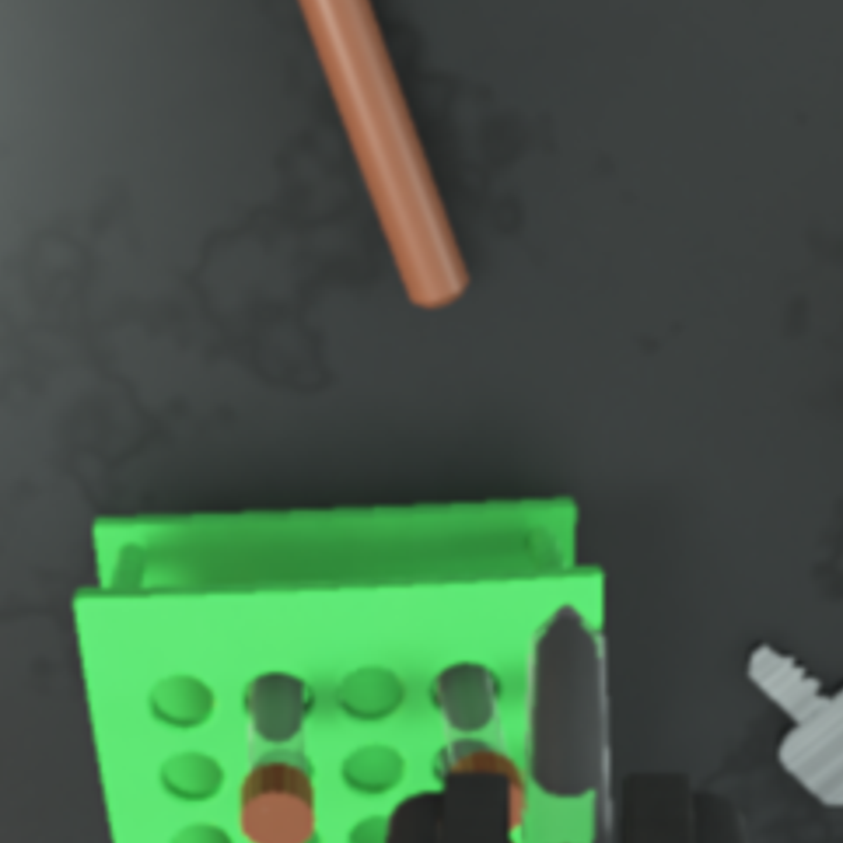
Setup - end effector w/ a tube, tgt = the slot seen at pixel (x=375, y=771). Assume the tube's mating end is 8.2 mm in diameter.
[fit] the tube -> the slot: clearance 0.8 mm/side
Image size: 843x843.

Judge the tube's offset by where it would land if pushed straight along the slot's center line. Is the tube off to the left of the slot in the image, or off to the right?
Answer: It's off to the right.
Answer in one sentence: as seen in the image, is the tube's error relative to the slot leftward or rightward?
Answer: Its error is rightward.
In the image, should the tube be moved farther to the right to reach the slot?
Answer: No
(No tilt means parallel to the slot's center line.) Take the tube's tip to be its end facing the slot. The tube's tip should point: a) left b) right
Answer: a
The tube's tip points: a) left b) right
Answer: b
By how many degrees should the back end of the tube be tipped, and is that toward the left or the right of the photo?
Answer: 10.2°, toward the right.
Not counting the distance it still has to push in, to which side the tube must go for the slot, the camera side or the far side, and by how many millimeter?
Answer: To the far side, 48 mm.
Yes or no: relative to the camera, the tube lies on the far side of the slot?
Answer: No
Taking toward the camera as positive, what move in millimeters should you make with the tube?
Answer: -48 mm
